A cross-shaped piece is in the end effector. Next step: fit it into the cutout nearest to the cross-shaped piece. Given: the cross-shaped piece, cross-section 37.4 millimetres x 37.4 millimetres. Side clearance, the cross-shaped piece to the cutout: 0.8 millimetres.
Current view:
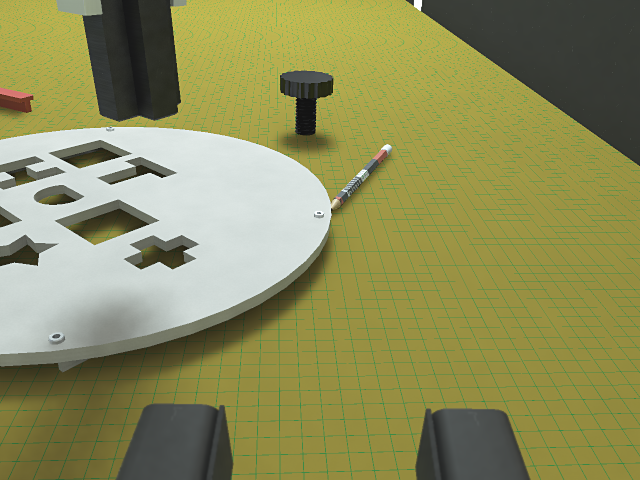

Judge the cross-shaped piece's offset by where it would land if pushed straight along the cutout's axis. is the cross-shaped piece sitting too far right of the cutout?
no

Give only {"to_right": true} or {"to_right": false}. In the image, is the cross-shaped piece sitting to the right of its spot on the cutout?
{"to_right": false}

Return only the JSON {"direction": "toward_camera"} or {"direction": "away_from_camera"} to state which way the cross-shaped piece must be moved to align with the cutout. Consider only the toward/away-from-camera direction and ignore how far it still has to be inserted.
{"direction": "toward_camera"}

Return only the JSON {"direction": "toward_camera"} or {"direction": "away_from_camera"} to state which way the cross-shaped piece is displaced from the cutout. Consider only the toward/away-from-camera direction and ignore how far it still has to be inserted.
{"direction": "away_from_camera"}

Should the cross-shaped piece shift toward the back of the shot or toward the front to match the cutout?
Toward the front

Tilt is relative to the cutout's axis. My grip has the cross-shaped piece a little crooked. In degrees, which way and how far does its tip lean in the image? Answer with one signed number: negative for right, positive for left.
-2°
